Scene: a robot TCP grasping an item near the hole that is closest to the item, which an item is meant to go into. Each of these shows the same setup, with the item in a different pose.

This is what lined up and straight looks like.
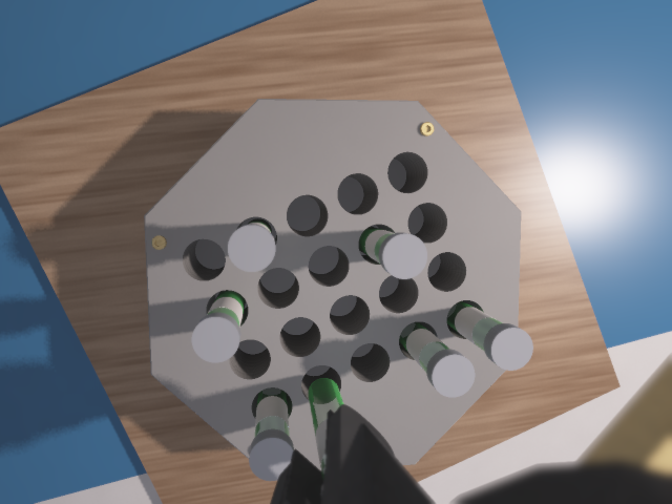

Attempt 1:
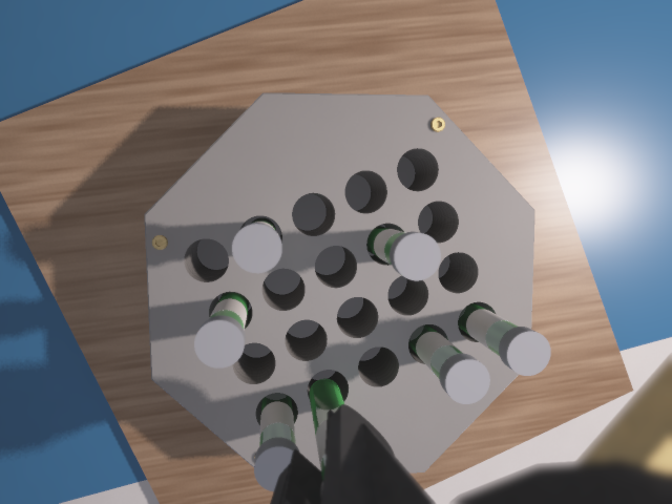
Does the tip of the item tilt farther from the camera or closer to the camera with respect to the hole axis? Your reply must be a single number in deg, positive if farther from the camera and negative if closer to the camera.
0
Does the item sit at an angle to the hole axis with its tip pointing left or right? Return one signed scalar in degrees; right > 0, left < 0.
0
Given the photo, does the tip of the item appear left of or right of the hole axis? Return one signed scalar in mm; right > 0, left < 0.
-2
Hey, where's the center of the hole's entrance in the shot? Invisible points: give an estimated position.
(328, 389)
